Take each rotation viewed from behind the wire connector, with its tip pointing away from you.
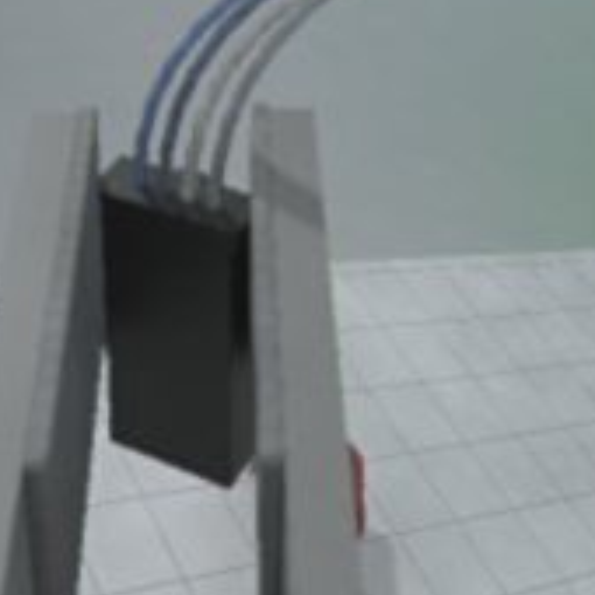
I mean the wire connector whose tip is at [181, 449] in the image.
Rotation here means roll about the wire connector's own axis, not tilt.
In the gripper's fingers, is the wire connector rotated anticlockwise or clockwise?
clockwise

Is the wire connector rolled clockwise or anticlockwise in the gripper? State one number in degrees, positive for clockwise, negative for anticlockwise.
+28
